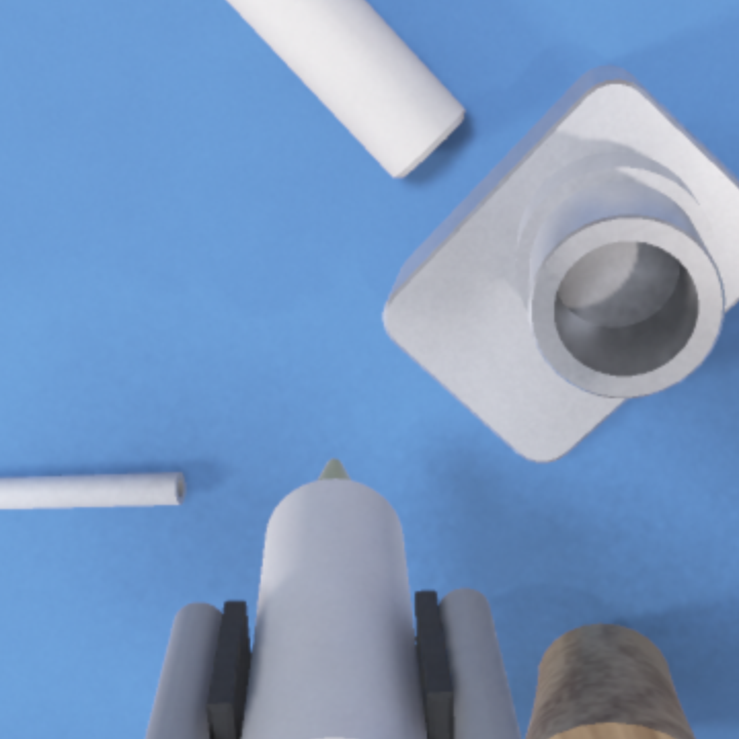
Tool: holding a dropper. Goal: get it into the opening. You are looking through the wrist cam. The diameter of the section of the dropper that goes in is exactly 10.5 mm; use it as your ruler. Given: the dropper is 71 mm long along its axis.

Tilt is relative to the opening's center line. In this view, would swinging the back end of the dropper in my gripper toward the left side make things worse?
No
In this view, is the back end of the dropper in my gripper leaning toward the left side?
No
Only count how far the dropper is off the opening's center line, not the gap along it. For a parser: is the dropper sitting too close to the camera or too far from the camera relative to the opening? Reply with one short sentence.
It is too far from the camera.
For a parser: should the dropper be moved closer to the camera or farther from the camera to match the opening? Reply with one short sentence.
It should be moved closer to the camera.
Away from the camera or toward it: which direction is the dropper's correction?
Toward the camera.
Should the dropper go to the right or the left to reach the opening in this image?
The right
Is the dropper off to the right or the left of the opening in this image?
The left
